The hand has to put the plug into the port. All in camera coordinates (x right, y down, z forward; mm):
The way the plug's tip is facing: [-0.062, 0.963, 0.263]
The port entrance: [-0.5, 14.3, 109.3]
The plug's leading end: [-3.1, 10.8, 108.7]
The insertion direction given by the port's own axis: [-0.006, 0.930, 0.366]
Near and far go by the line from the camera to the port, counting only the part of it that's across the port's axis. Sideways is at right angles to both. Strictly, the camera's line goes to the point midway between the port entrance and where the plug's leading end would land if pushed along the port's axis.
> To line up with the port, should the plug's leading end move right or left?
right
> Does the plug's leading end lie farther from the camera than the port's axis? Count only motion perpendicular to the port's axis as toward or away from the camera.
yes
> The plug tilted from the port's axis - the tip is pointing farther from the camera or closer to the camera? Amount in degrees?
6 degrees closer
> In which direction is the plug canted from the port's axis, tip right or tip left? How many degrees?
3 degrees left
